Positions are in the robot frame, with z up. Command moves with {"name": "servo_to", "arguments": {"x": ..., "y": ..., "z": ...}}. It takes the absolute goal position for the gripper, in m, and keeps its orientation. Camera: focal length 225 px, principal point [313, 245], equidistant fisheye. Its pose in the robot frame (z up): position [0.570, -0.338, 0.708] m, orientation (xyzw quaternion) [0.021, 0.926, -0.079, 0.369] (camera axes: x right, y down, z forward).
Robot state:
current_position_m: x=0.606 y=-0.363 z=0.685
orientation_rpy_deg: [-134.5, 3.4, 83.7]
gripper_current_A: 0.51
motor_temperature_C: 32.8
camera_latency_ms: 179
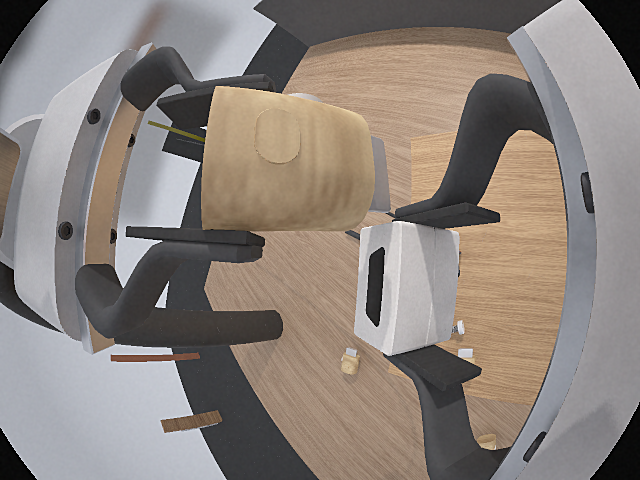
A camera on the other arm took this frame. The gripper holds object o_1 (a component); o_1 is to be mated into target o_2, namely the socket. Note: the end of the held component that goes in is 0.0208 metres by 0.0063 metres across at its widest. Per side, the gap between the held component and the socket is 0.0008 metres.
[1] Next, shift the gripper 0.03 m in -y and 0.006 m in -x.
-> {"name": "servo_to", "arguments": {"x": 0.600, "y": -0.393, "z": 0.685}}
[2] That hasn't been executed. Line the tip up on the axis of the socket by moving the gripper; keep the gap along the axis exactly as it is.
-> {"name": "servo_to", "arguments": {"x": 0.614, "y": -0.334, "z": 0.681}}
